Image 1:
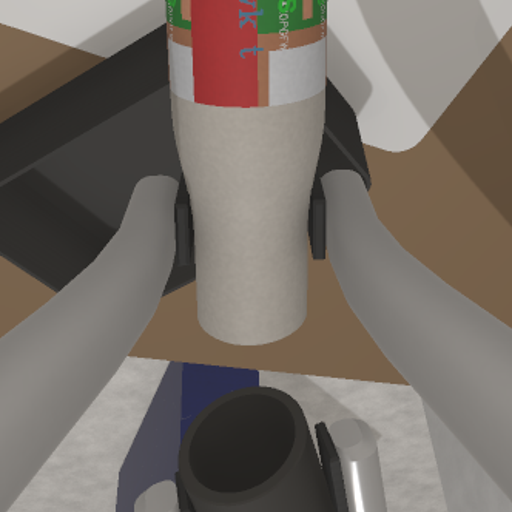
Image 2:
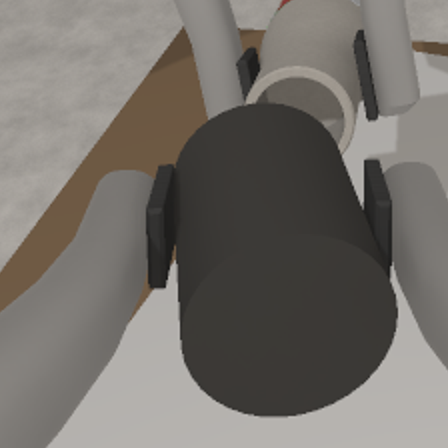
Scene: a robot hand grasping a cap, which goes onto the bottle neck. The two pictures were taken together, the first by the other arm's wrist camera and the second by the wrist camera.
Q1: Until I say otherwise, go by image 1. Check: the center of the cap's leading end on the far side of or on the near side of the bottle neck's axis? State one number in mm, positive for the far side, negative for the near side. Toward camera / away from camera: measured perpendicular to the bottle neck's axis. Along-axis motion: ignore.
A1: -1

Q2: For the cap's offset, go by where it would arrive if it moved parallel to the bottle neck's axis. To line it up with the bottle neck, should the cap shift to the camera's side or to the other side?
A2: the other side

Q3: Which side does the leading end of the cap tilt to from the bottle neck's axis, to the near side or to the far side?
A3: near side

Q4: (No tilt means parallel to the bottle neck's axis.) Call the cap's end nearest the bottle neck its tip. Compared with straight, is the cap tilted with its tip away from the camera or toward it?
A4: It's tilted with its tip toward the camera.

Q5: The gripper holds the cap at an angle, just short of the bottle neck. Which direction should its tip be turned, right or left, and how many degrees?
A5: Right, 14 degrees

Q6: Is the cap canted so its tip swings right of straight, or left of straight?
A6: Left
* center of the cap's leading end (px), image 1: [242, 440]
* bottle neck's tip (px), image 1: [252, 312]
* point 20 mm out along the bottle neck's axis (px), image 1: [254, 413]
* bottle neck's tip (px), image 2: [298, 121]
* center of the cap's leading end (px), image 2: [259, 179]
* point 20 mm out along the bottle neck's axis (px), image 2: [281, 172]
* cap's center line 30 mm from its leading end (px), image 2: [290, 321]
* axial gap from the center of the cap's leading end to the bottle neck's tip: 24 mm
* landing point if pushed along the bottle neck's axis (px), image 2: [283, 115]
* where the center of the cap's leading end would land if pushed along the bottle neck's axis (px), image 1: [239, 317]
